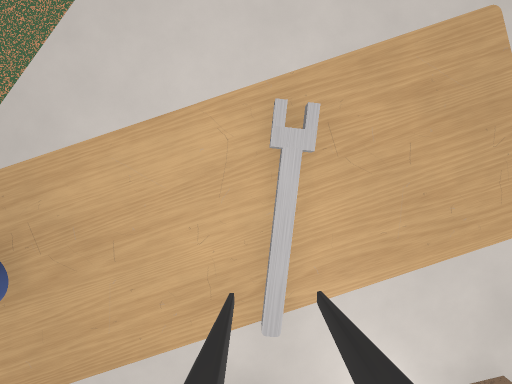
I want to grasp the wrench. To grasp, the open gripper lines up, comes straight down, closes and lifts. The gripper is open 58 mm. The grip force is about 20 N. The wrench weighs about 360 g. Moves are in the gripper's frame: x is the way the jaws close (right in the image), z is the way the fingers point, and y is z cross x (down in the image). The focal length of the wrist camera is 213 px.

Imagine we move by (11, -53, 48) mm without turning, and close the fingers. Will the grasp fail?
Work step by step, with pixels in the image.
Open fingertips: (249, 212) and (313, 211)
Their height above the table: 7 mm
Way in: clear.
The fingers overlap it by 3 mm from their tips.
Width at the pads: 18 mm
Once gripped, the pads press on it about 5° from head-on.
Weight: about 360 g
Center of mass: (284, 211), 0 mm horizontally from the middle of where it's gripped
The pads can hold that.
Answer: No

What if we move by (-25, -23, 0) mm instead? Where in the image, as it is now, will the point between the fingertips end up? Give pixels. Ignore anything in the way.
(239, 266)

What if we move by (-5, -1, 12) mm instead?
(267, 287)
